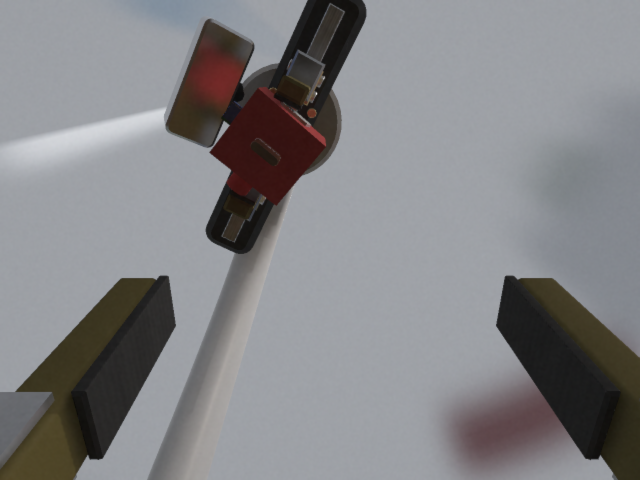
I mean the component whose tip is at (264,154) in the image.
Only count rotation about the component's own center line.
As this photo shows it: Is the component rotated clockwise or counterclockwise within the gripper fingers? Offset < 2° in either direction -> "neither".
clockwise
